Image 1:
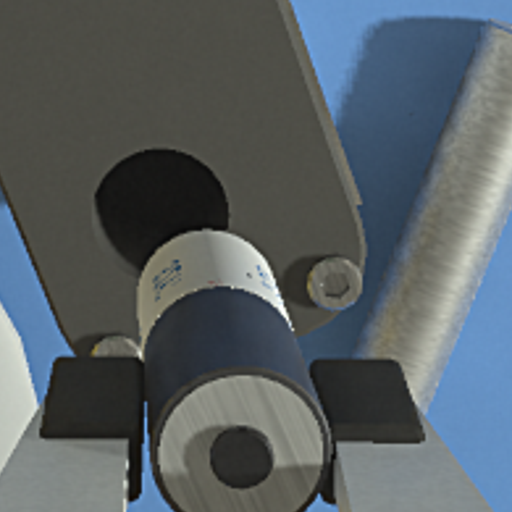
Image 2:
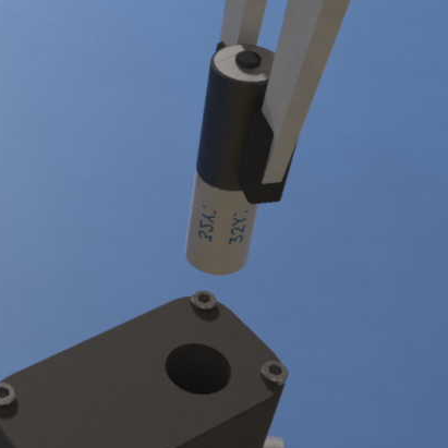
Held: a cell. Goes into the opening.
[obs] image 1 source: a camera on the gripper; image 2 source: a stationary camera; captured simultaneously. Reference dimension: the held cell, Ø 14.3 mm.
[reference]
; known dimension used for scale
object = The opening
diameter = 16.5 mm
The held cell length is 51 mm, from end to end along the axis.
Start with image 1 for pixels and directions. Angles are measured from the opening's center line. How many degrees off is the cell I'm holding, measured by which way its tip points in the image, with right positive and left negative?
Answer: -2°
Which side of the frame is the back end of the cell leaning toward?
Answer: Right
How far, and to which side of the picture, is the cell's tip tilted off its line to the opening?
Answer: 2° to the left
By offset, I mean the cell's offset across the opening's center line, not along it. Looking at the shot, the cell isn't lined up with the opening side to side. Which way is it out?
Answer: Right
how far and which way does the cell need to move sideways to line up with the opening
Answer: 5.0 mm left
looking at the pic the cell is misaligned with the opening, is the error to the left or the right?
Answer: to the right
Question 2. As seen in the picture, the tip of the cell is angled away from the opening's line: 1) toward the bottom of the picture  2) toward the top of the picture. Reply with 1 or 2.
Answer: 1
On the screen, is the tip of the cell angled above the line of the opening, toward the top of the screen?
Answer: No
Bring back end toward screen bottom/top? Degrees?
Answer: Toward screen bottom, 2°
